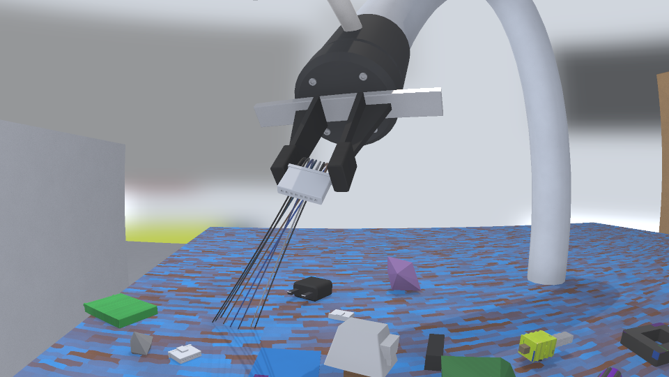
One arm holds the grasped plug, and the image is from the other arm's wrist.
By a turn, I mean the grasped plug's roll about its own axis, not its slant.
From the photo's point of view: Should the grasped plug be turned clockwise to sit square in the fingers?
no
